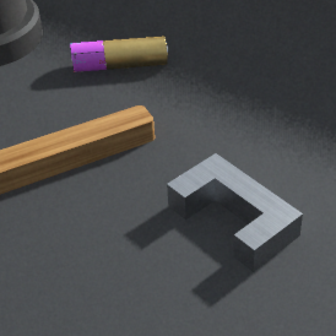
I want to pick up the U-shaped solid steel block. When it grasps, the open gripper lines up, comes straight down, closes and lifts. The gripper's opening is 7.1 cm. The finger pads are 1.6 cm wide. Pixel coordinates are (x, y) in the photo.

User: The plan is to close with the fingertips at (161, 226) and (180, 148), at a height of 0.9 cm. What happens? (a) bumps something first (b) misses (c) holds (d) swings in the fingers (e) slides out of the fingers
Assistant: e
